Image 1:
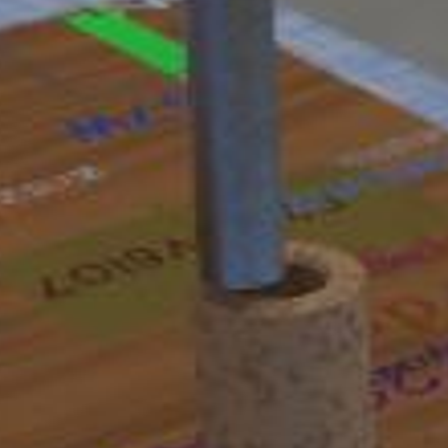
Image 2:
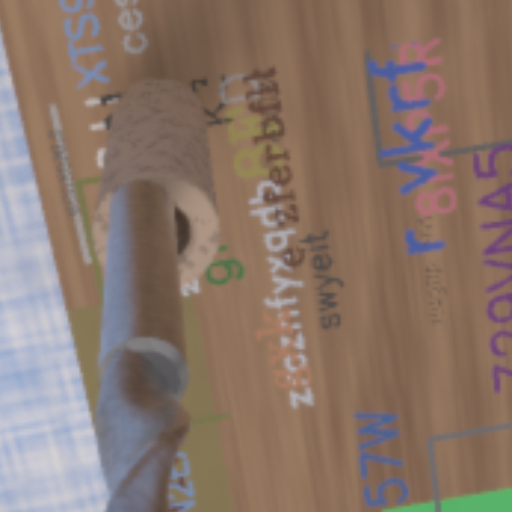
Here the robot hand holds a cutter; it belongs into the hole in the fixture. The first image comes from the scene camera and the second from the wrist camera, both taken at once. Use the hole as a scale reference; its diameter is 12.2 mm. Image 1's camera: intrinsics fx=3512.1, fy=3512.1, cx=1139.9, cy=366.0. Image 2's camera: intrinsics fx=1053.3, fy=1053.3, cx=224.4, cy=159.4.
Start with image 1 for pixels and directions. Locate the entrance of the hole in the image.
[277, 276]

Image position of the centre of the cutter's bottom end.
[242, 279]

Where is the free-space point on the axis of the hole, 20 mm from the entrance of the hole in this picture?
[268, 134]

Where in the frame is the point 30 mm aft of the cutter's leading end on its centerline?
[231, 59]

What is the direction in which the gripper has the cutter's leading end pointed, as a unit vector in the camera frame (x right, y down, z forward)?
[-0.06, 0.91, 0.41]

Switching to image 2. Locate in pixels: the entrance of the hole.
[156, 234]

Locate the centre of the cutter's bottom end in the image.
[141, 207]

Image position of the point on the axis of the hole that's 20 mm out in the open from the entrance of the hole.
[155, 283]

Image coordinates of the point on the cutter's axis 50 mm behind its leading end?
[143, 358]

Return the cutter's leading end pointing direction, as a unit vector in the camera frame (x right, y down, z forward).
[-0.08, -0.34, 0.94]

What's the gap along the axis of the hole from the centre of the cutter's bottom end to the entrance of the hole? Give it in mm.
2 mm

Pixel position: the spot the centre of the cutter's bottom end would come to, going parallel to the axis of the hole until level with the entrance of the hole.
[141, 204]

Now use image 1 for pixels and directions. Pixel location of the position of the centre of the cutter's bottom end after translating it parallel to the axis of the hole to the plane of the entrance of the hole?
[243, 293]

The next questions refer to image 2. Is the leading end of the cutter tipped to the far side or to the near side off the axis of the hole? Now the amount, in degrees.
Near side, 2 degrees

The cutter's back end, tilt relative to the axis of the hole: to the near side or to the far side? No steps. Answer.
Far side

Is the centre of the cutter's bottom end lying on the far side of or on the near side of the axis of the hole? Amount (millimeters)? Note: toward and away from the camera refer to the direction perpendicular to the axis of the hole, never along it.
Near side, 6 mm

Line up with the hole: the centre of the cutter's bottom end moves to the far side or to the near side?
Far side
